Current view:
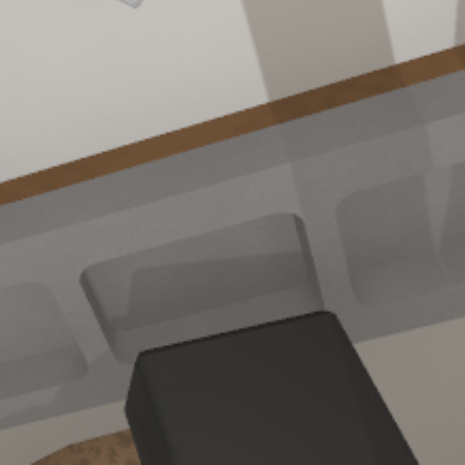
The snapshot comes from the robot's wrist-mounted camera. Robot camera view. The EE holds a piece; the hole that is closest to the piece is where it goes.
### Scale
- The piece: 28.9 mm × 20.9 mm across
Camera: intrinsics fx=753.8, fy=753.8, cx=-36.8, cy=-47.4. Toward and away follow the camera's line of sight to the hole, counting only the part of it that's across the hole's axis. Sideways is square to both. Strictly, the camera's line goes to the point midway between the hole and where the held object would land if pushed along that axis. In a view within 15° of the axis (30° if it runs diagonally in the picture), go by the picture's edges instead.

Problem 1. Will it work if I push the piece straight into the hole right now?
No. Tilt the piece's back end 5° left and 15° toward the camera, pivoting on its leading end. Turn it 17° counterclockwise, as seen from its back end. Shift the piece 5.6 mm toward the camera. Then push it straight in.
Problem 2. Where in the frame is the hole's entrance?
(203, 294)
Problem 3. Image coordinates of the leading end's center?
(222, 358)
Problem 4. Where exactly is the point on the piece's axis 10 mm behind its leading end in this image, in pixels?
(255, 435)
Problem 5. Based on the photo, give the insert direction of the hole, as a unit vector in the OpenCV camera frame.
[-0.01, -0.46, 0.89]
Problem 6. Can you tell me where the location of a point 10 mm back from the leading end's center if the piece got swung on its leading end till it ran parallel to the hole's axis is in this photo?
(246, 428)
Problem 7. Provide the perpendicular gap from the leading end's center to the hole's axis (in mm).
5.6
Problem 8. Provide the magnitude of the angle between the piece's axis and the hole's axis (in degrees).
16
